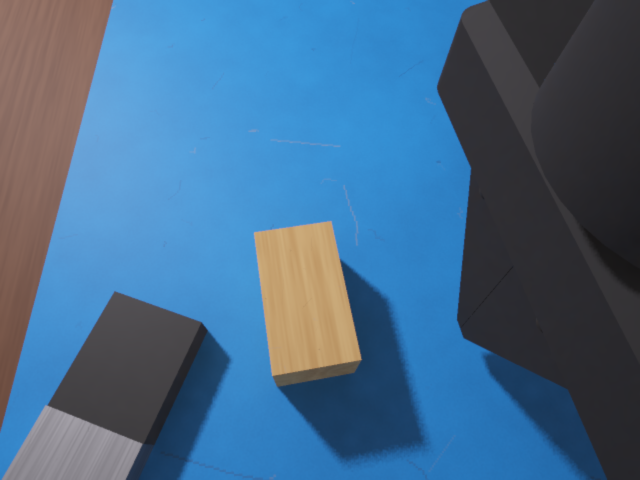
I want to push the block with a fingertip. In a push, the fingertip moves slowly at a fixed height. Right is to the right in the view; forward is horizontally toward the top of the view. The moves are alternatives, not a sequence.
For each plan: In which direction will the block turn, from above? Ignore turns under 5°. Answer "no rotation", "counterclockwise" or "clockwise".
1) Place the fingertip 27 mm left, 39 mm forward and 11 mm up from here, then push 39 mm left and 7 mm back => counterclockwise
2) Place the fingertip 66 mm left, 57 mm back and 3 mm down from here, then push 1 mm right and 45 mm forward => no rotation
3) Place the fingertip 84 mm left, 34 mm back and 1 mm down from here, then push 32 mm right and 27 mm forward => counterclockwise
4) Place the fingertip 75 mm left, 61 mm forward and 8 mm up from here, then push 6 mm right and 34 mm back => no rotation
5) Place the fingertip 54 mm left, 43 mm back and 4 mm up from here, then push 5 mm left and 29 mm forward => no rotation
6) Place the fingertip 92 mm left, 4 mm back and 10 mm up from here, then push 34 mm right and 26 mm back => counterclockwise
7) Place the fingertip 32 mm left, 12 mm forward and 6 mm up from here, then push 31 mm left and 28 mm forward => counterclockwise
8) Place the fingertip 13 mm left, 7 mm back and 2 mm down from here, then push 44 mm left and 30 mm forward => counterclockwise
